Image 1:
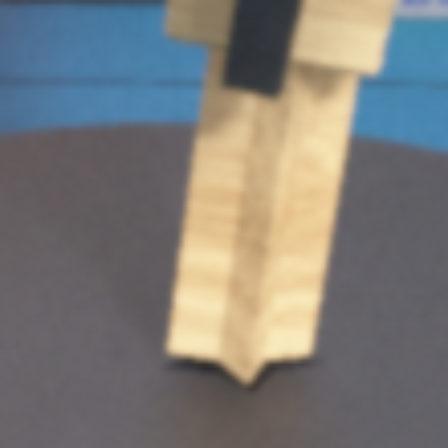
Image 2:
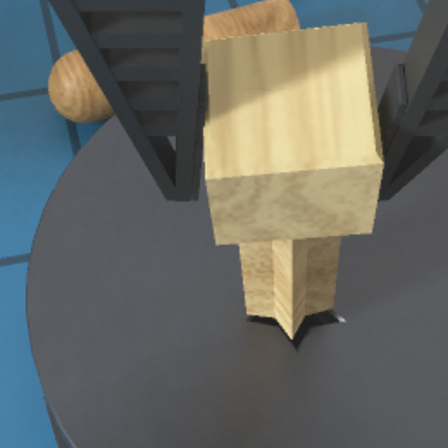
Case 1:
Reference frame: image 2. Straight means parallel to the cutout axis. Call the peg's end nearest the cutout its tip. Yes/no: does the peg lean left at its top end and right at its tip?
yes
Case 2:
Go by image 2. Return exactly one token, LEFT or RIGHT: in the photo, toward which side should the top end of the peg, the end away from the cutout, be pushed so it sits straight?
RIGHT
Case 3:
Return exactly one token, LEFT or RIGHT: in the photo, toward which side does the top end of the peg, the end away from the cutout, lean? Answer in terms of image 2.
LEFT
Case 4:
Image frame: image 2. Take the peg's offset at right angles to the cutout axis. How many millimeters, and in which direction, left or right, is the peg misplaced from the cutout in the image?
1.5 mm, left
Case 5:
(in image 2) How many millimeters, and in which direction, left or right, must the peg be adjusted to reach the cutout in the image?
1.5 mm, right
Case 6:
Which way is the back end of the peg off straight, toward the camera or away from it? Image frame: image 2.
Toward the camera, by 9°.
